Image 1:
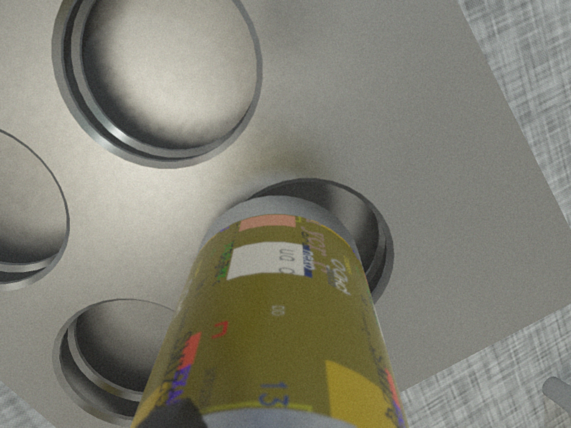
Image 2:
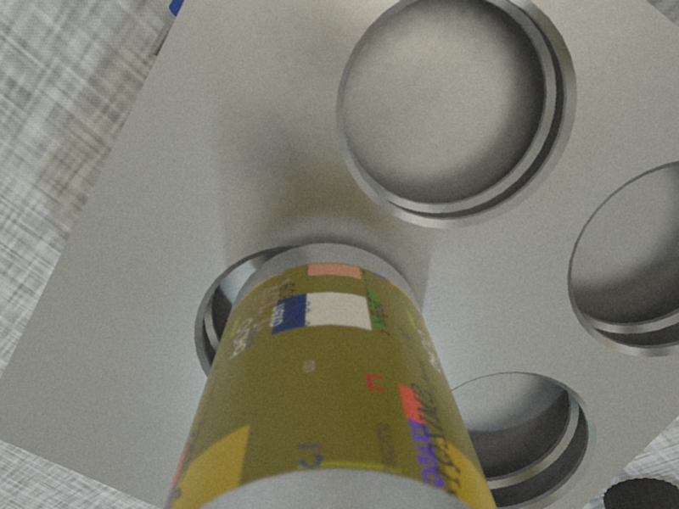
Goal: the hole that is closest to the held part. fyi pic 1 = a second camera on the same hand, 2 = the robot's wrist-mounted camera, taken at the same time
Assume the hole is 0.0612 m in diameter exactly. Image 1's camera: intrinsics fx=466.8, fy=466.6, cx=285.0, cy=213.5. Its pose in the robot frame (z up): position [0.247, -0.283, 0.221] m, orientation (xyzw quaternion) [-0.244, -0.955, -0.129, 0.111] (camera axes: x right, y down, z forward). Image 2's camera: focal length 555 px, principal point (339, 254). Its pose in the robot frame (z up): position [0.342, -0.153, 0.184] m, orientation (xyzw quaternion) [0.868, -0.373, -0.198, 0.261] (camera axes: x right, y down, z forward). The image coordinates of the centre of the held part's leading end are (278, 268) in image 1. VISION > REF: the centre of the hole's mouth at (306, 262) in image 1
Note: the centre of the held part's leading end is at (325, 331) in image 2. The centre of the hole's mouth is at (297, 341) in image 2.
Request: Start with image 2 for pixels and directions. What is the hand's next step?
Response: Move the held part 8.5 mm to the left and 5.7 mm further from the camera. Then guide it straight in.
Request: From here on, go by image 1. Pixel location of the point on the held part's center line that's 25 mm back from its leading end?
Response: (276, 309)
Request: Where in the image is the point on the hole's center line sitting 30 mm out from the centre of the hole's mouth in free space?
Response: (311, 308)
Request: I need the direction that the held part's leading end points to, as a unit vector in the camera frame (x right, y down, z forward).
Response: [0.01, -0.40, 0.92]
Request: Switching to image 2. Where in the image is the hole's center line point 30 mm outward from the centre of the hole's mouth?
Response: (292, 400)
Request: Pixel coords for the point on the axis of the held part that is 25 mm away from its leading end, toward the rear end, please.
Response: (326, 375)
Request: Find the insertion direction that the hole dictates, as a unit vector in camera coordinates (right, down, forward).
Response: [-0.02, -0.38, 0.93]
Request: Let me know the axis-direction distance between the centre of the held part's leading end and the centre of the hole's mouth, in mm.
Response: 2.5
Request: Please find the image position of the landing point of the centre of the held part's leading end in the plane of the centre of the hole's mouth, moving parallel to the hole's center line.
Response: (325, 327)
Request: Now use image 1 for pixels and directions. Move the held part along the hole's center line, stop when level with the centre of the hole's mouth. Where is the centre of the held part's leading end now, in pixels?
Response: (278, 265)
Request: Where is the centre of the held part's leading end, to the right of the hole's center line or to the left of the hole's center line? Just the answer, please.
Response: Left
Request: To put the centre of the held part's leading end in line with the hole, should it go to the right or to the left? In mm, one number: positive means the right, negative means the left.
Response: 10.3
